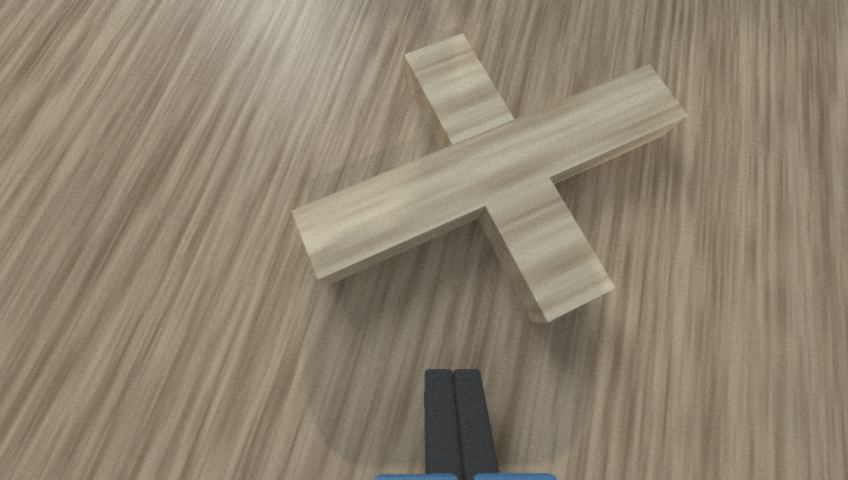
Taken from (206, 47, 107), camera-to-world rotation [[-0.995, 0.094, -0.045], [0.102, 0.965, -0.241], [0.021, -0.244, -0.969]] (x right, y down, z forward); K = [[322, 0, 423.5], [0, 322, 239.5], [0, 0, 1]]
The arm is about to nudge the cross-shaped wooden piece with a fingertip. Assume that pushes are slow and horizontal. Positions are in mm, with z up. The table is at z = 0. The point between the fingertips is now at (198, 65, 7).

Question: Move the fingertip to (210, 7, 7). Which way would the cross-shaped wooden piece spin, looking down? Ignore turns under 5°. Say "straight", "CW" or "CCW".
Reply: CW
